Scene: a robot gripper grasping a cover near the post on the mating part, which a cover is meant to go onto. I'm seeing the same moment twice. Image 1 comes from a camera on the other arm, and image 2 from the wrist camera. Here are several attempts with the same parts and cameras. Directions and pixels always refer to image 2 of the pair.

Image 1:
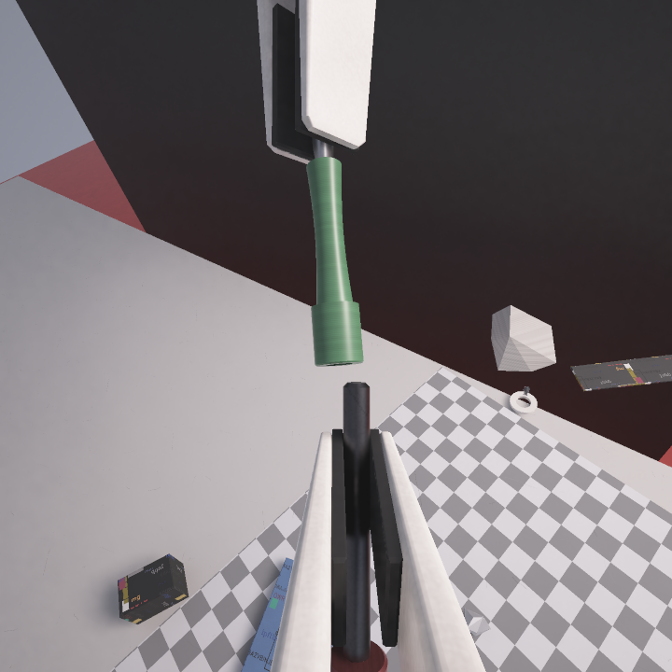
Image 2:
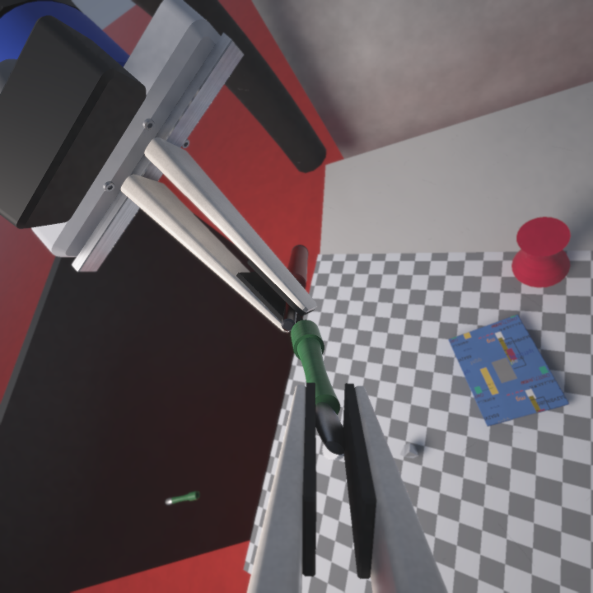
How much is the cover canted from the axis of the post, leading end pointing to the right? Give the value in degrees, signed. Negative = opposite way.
-7
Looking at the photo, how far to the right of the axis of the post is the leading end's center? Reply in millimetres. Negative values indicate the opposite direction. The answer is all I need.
+6.6
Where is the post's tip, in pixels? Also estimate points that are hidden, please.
[288, 325]
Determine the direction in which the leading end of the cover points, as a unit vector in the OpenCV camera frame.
[-0.08, -0.32, 0.94]
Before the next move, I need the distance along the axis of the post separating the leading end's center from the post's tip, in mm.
3.4 mm

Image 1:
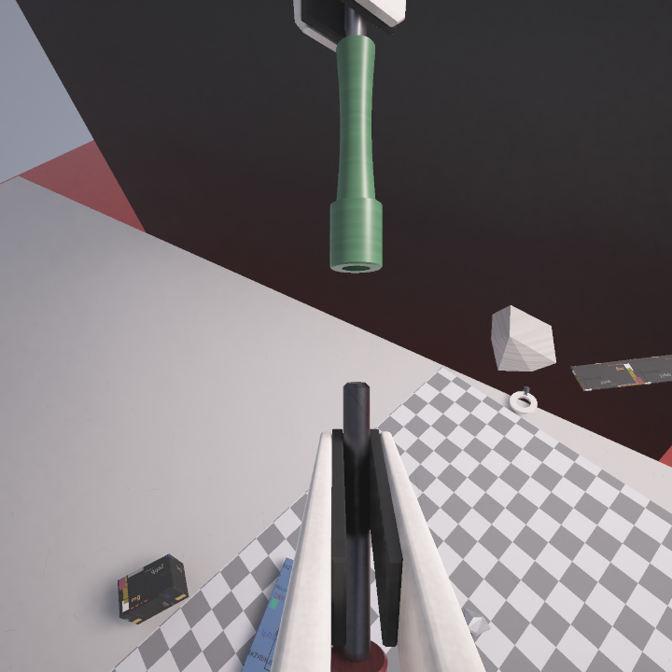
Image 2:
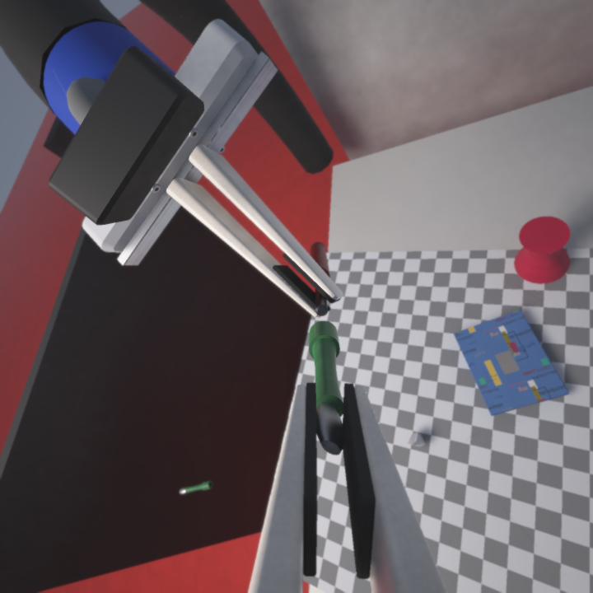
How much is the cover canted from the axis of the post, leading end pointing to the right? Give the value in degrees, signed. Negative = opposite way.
0
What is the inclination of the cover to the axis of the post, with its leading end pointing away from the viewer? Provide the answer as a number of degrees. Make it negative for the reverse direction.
0
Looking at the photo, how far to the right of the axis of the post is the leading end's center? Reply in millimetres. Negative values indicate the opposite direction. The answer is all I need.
0.0
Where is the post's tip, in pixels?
[321, 311]
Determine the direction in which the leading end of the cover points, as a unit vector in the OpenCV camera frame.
[0.05, -0.31, 0.95]
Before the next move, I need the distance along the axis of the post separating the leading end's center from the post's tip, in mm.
23.1 mm

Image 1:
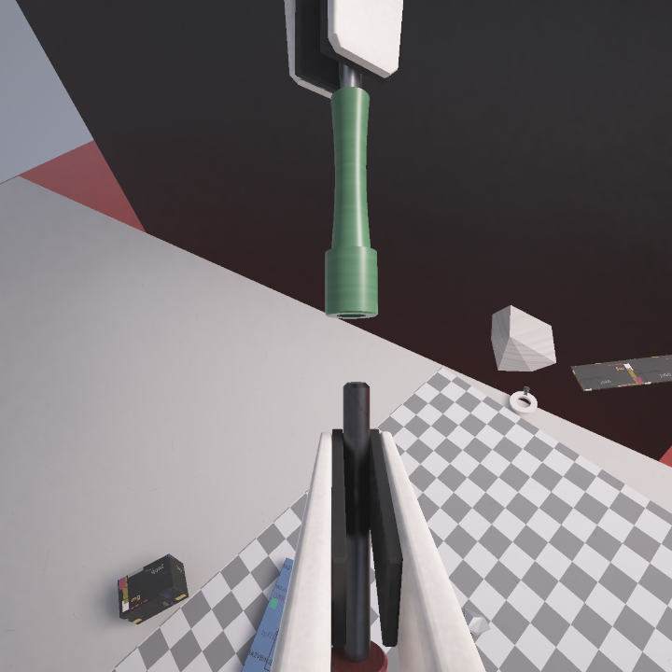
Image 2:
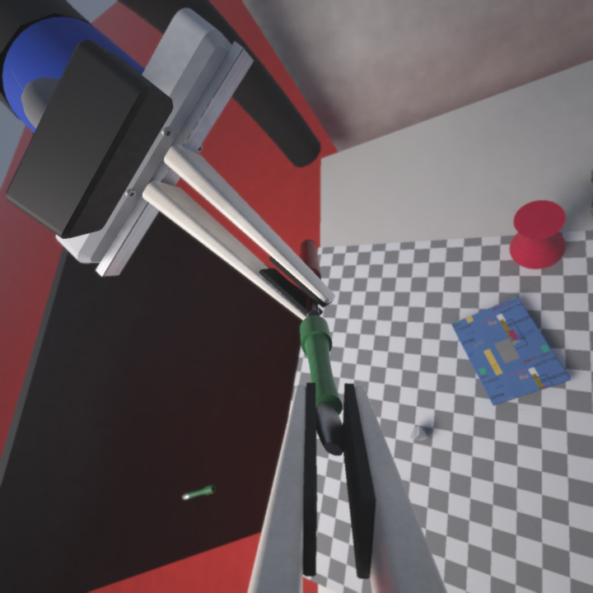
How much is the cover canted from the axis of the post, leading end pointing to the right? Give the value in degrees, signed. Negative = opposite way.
-2
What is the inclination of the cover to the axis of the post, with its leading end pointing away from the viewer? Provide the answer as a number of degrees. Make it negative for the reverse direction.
-2
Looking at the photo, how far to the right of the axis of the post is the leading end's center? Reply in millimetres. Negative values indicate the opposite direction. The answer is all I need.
+0.2
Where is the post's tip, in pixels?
[313, 316]
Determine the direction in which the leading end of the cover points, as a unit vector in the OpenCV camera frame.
[-0.02, -0.35, 0.94]
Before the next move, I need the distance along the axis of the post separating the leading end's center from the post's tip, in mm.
13.4 mm

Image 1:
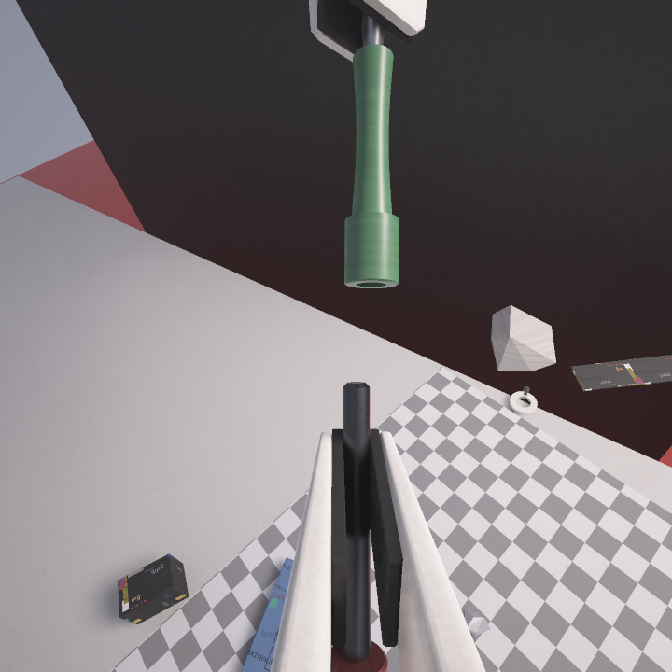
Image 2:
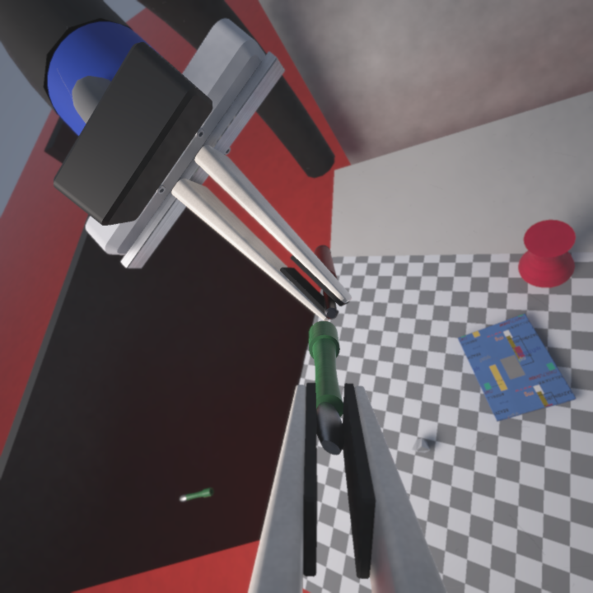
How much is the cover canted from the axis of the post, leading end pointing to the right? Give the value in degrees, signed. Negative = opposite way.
0
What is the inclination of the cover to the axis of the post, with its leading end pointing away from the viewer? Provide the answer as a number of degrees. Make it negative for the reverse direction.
-1
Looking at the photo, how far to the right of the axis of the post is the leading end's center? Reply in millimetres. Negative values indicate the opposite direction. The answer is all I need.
-4.0
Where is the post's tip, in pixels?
[331, 314]
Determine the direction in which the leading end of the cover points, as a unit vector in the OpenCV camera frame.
[0.05, -0.31, 0.95]
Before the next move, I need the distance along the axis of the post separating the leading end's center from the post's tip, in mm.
19.3 mm

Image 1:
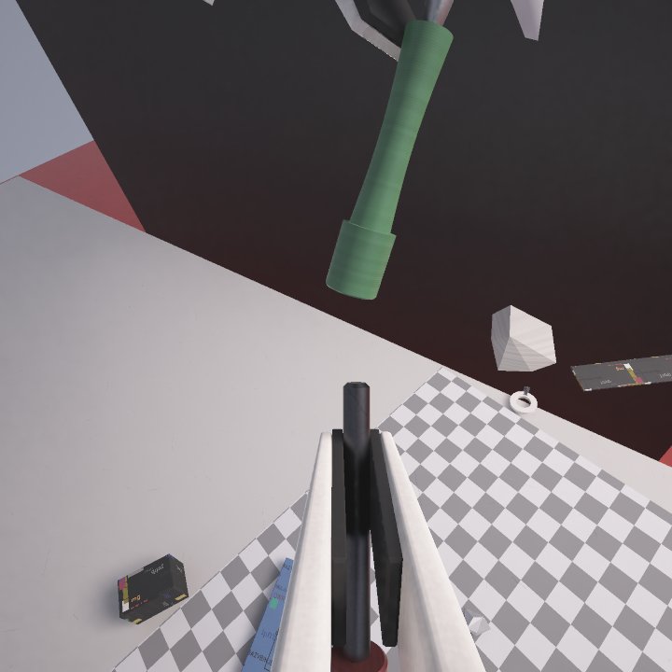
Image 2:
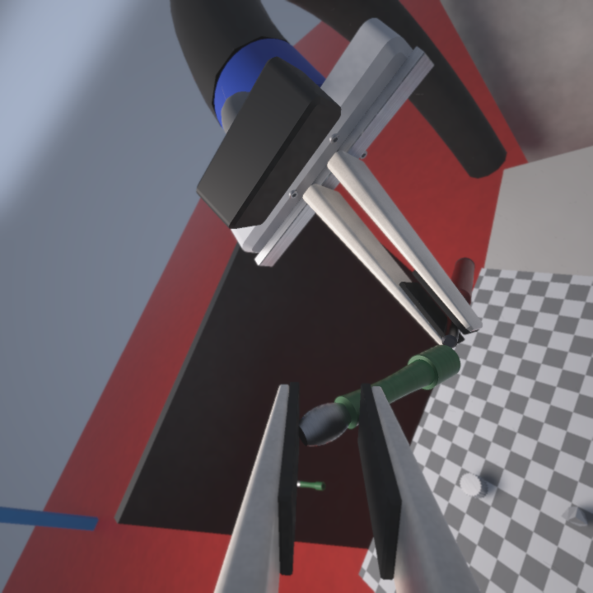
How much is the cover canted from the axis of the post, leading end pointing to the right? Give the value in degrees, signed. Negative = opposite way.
+26
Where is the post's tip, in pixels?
[449, 342]
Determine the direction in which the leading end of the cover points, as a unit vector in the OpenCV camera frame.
[0.79, -0.18, 0.59]
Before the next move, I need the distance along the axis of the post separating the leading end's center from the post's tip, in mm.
18.4 mm

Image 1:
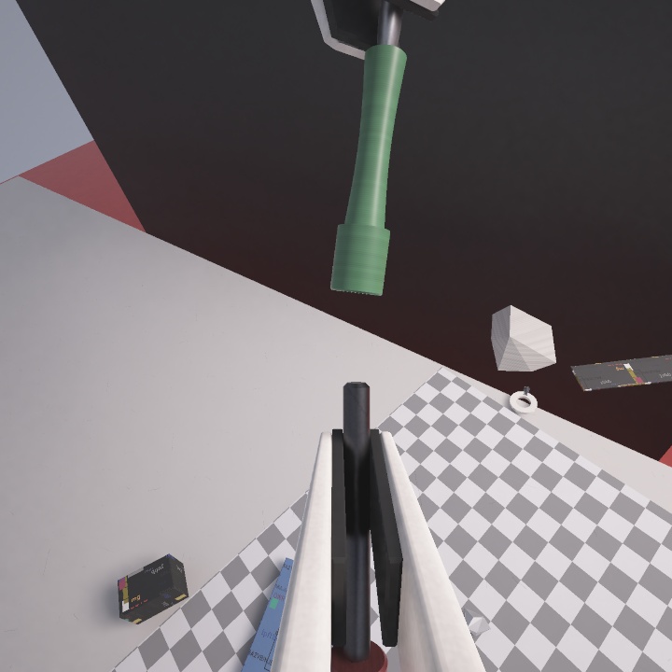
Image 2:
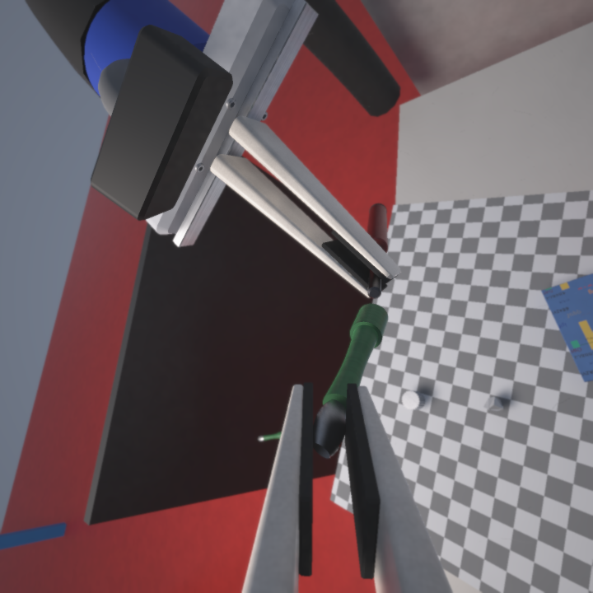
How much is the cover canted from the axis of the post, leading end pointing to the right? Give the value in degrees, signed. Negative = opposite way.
+10
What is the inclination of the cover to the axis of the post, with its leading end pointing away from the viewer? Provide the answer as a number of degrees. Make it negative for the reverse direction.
-1
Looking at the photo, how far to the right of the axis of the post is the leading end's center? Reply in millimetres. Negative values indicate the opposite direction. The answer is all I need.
0.0
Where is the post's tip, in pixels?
[374, 293]
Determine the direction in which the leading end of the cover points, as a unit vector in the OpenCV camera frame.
[0.37, -0.45, 0.82]
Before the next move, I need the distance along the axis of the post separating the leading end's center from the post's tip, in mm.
18.1 mm
